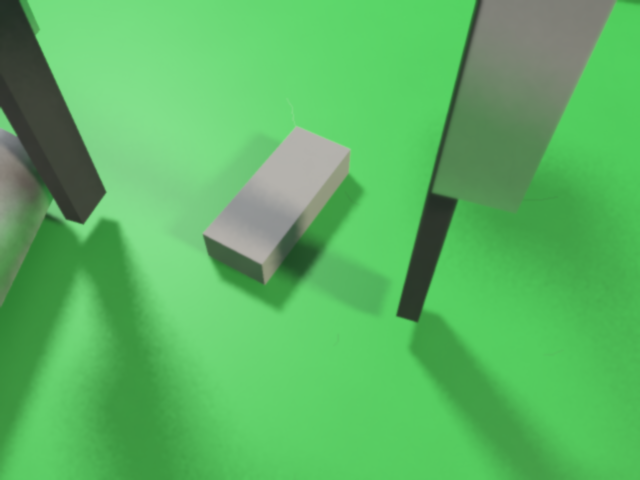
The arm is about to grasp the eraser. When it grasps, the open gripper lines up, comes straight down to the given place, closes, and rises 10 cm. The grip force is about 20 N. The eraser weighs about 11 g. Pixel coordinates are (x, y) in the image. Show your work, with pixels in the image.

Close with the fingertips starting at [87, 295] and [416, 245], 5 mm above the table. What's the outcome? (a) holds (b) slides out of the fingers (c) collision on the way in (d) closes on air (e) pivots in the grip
Way in: clear.
The fingers overlap it by 7 mm from their tips.
They meet a corner or a slope.
That's too steep for friction to hold.
Answer: b
